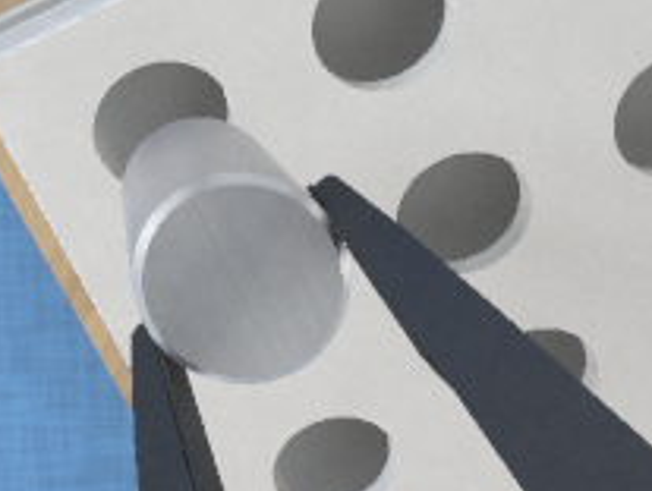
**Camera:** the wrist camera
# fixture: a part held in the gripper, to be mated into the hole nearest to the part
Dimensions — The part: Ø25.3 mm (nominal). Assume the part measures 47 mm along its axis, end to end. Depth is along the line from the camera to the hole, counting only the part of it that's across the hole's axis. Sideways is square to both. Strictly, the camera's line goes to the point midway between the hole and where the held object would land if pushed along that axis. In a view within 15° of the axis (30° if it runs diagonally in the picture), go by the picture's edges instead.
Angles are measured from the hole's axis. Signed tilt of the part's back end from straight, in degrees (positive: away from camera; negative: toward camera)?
-17°

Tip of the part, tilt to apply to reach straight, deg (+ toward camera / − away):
17°

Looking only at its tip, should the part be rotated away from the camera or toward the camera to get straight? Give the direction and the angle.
Toward the camera, 17°
